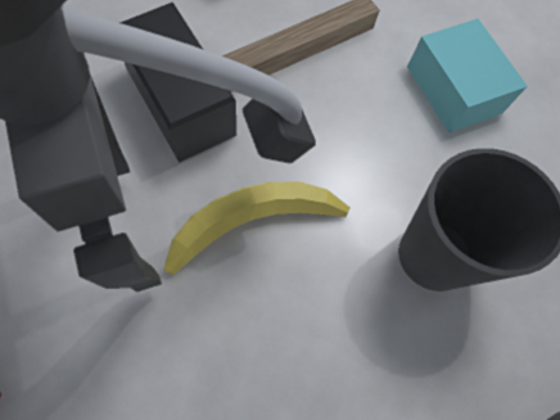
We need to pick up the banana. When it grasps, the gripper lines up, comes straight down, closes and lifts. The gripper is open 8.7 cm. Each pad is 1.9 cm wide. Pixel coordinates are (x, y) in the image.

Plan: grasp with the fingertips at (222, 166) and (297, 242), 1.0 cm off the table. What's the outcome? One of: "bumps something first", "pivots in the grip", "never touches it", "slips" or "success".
success
